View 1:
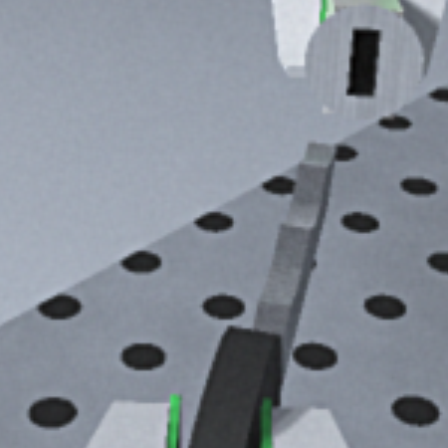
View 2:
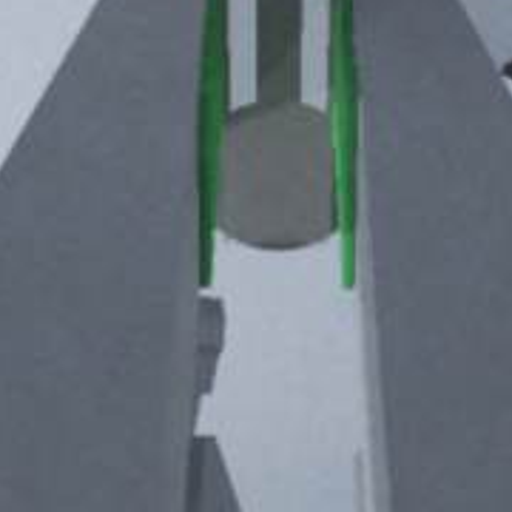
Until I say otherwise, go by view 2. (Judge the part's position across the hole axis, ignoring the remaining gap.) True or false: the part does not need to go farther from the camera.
True
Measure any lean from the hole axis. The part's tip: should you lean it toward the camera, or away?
away
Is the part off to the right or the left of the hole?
It's off to the left.
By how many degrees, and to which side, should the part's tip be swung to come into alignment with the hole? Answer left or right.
10 degrees, left
